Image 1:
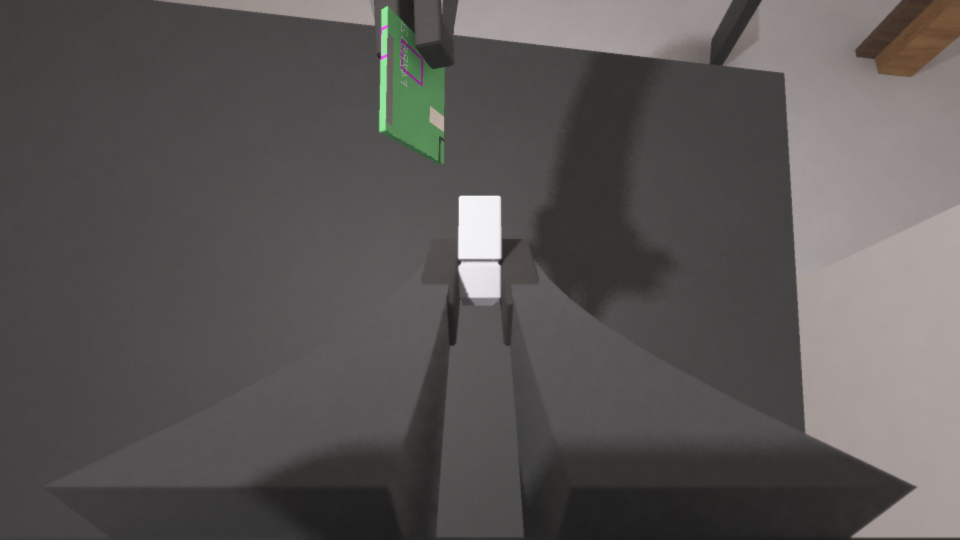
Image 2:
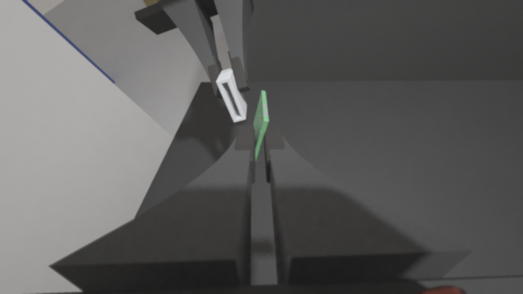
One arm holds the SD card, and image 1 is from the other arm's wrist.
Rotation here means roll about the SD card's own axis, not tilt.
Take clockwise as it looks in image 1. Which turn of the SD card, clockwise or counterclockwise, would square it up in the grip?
clockwise

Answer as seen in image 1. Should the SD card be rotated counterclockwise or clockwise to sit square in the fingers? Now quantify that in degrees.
clockwise, 15°

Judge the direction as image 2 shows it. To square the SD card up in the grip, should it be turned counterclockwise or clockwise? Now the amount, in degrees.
counterclockwise, 15°
